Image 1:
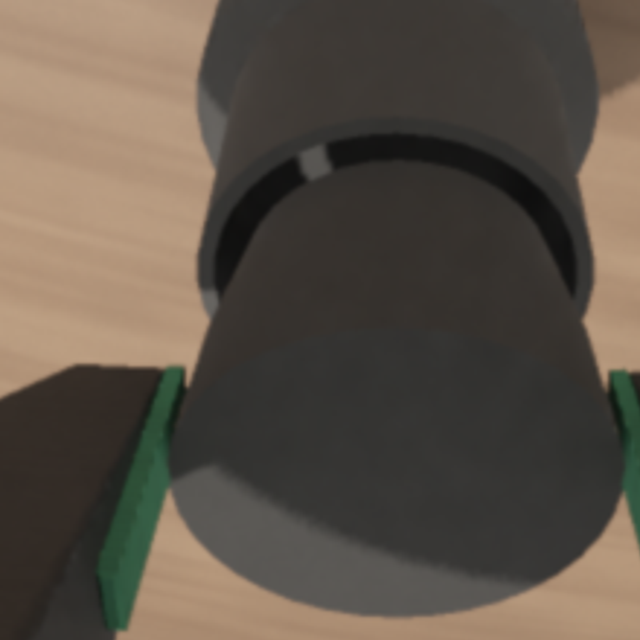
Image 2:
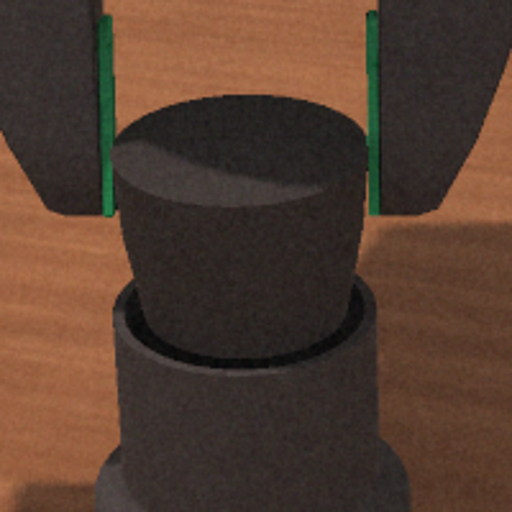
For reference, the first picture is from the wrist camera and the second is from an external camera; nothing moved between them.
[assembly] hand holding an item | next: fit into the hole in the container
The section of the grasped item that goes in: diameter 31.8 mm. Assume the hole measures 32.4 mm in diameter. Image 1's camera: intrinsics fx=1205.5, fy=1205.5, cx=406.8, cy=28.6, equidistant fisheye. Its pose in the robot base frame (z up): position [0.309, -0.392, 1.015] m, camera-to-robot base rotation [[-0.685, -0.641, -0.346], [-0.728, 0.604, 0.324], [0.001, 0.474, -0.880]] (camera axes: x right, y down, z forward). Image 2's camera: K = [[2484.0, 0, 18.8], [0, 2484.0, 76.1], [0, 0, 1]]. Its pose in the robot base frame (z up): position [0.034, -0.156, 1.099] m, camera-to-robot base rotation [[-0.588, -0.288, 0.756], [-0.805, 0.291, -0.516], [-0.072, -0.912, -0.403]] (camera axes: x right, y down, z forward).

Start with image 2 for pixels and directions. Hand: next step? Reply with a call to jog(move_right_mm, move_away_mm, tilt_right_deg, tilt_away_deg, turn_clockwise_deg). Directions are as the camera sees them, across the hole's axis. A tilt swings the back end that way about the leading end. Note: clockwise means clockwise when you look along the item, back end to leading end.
jog(-0.2, 0.0, 0, 0, 0)

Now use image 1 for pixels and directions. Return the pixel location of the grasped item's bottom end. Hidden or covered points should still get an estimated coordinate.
(397, 286)

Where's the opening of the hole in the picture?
(395, 285)

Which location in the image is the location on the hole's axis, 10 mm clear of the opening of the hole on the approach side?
(394, 363)

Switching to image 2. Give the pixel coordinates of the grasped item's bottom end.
(245, 307)

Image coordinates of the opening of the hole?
(243, 307)

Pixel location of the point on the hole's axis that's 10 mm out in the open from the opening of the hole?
(241, 242)

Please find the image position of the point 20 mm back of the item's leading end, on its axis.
(239, 173)

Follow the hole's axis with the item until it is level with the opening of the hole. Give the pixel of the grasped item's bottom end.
(245, 308)

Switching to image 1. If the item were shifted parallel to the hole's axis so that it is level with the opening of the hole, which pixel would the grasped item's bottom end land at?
(397, 285)

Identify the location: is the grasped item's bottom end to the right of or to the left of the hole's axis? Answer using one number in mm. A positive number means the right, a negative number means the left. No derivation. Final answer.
0
